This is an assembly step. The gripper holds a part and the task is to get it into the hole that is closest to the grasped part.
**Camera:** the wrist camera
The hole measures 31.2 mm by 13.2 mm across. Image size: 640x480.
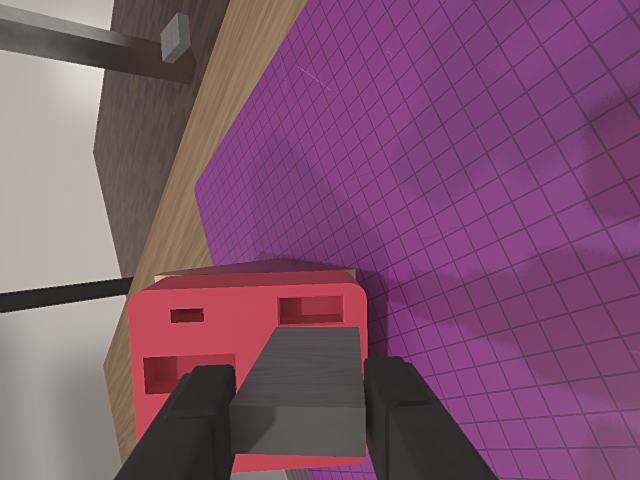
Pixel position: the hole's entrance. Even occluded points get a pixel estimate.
[311, 310]
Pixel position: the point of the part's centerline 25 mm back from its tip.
[310, 374]
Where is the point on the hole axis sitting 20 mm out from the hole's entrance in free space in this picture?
[313, 323]
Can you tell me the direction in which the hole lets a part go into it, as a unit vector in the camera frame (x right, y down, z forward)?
[-0.06, -0.09, 0.99]
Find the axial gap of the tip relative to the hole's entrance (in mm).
53.7
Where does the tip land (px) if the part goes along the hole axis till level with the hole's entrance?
[311, 303]
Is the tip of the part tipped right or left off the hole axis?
Right
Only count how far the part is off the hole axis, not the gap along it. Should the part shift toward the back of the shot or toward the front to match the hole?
Toward the back
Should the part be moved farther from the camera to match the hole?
Yes
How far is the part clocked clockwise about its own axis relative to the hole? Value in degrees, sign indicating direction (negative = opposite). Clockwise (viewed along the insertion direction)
0
